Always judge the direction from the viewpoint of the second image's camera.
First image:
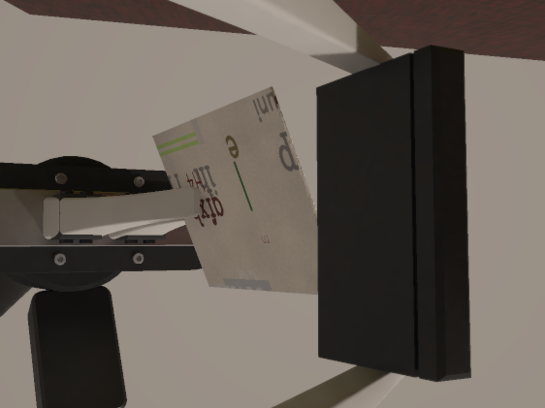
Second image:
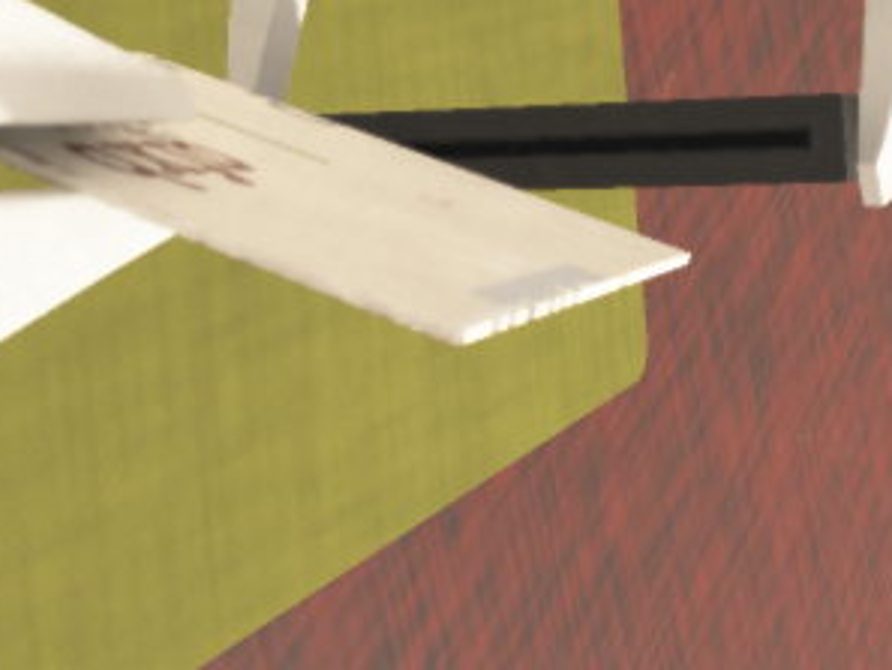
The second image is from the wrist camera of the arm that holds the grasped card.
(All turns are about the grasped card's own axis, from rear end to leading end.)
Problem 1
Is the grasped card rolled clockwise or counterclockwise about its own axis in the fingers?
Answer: clockwise

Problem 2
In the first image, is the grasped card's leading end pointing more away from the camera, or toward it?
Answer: toward

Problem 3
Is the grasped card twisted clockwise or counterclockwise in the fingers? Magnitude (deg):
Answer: clockwise, 22 deg
